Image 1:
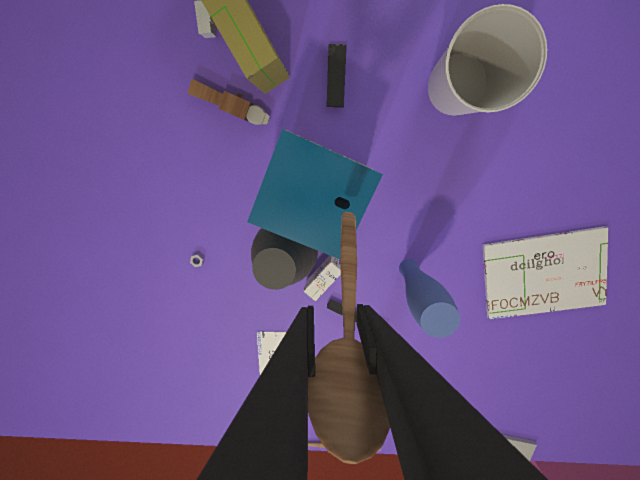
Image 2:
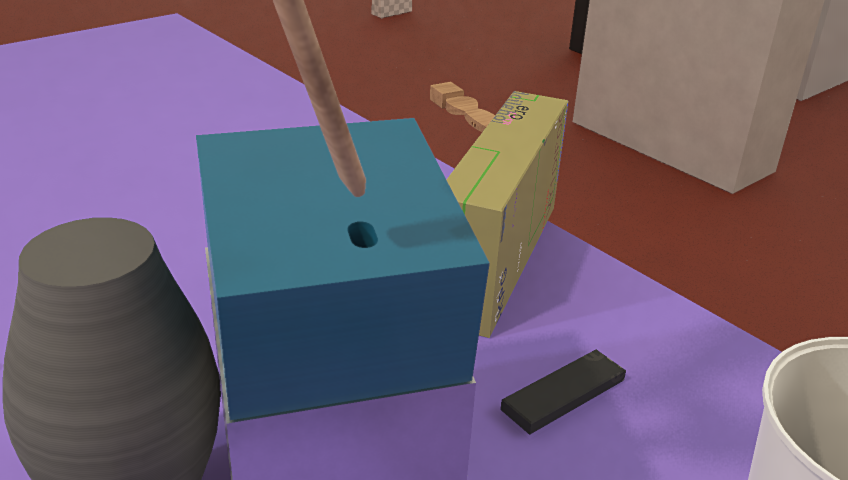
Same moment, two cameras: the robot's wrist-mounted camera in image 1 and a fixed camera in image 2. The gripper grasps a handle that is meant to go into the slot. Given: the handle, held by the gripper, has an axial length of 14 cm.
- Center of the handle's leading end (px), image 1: (348, 214)
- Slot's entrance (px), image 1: (342, 203)
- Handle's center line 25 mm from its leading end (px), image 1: (348, 235)
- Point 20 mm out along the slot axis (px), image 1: (345, 209)
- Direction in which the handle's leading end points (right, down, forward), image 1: [0.07, -0.55, 0.83]
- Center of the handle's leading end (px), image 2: (356, 190)
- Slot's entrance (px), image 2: (362, 234)
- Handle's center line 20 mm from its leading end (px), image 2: (332, 123)
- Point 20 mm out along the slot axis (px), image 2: (364, 167)
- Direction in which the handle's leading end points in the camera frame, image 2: [0.22, 0.71, 0.67]
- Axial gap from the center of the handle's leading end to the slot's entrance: 16.3 mm
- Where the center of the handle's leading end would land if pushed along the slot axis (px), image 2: (355, 244)
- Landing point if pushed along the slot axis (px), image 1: (345, 208)
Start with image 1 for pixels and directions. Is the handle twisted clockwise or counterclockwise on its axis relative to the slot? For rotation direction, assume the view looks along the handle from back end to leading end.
Counterclockwise
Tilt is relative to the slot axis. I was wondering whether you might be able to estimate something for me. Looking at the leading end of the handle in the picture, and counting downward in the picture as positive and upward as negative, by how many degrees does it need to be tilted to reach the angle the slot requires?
+16.5°
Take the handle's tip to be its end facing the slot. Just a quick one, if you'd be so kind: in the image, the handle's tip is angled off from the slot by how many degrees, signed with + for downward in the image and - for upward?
-16.5°
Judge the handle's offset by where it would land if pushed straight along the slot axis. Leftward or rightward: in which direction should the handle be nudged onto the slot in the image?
Leftward
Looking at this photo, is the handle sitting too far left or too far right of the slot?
It's sitting too far right.
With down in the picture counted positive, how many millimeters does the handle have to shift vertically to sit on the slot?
-3.9 mm
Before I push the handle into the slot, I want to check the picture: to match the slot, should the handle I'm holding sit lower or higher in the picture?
higher
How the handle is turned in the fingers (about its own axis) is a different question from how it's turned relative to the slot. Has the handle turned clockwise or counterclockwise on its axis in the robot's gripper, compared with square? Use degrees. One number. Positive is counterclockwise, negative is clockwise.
-9.1
